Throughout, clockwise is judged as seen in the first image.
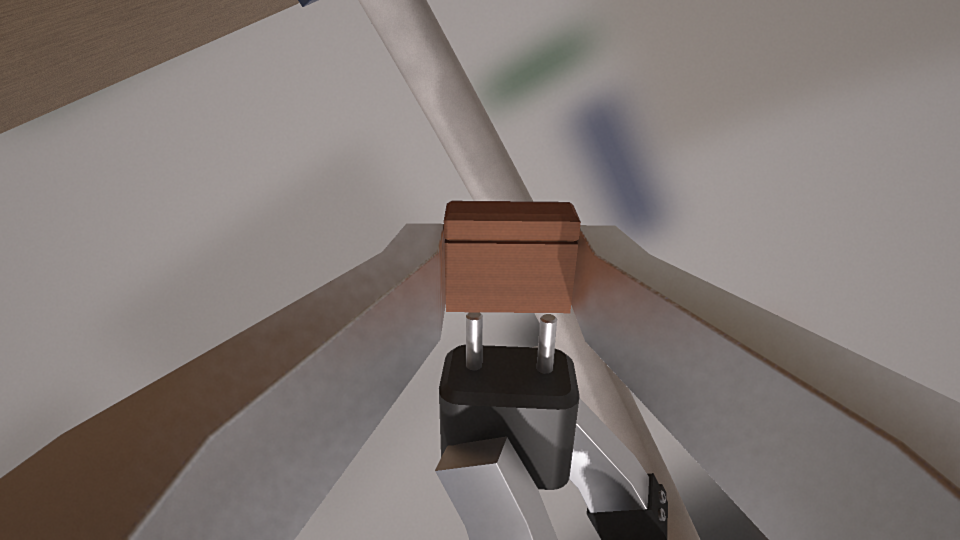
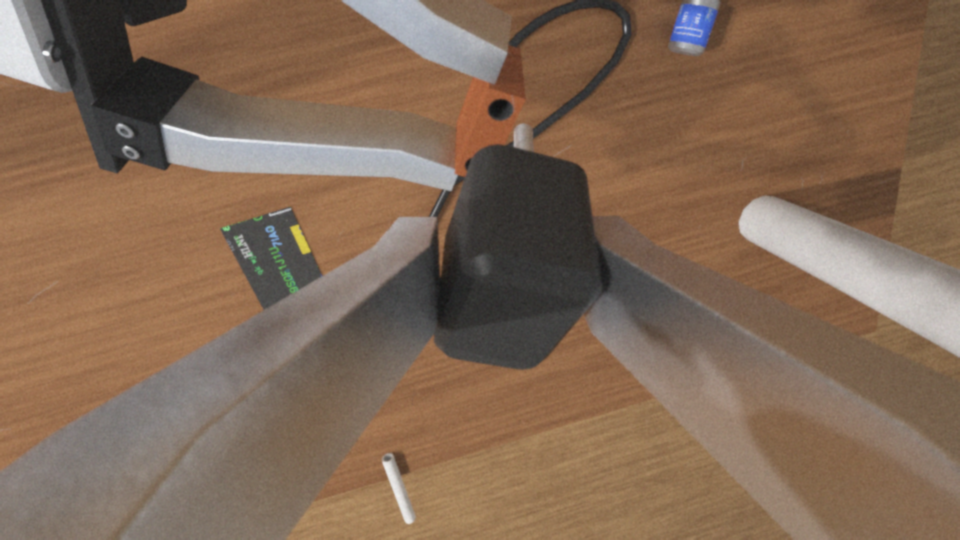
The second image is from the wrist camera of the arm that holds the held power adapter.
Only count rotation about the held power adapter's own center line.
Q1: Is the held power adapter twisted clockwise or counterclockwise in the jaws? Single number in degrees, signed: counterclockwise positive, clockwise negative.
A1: 16
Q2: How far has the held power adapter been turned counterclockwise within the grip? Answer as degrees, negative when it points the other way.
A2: 16
